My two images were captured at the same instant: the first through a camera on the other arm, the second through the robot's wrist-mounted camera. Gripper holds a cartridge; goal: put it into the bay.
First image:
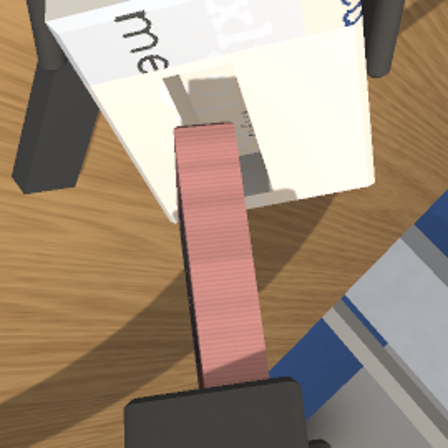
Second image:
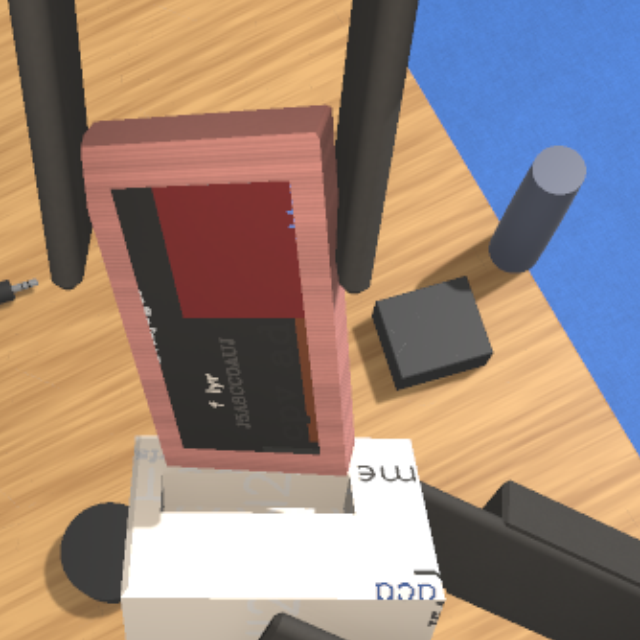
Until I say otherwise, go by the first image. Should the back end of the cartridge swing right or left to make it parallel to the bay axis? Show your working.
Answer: Tip at [201, 170]
30 mm back along its center line: [226, 365]
If it were straight, that would be at [216, 357]
The difference has a component of 9.1 px right
At about 7.16 px/mm, that's 9.1 / 7.16 = 1.3 mm
Its back end leans asin(1.3 / 30) = 2° that way, so its tip points left
So: Left
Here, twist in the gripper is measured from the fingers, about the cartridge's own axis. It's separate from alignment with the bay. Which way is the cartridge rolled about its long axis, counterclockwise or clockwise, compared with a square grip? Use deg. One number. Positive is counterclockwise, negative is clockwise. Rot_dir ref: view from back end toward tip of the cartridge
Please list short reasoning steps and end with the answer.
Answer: Across its tip, its midline runs from [179, 172] to [223, 168]
Square in the fingers, that would run from [180, 175] to [223, 166]
So it's rolled about 15° clockwise
So: -15
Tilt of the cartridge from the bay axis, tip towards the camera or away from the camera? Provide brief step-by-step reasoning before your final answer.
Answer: If it were straight, the cartridge would be seen about 56° from end-on
It's seen about 67° from end-on
Its back end leans 67 - 56 = 11° away from the camera, so its tip points towards the camera
So: Towards
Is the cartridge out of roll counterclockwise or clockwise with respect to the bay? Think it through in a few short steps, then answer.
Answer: Across its tip, its midline runs from [179, 172] to [223, 168]
Matched to the bay, that would run from [180, 175] to [223, 166]
So it's rolled about 15° clockwise
So: Clockwise
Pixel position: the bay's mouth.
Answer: [225, 141]
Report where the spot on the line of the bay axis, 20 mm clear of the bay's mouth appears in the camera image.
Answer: [236, 258]
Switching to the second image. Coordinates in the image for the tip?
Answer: [260, 457]
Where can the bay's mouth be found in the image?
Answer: [257, 492]
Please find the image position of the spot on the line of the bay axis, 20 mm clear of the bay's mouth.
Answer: [263, 398]
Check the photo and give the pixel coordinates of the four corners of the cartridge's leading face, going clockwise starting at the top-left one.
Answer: [182, 439], [351, 447], [344, 476], [171, 466]
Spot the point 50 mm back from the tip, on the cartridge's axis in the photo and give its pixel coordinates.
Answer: [203, 157]
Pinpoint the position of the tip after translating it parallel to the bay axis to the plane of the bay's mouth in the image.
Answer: [258, 476]
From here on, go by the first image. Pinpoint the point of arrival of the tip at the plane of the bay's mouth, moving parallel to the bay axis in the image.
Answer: [199, 145]
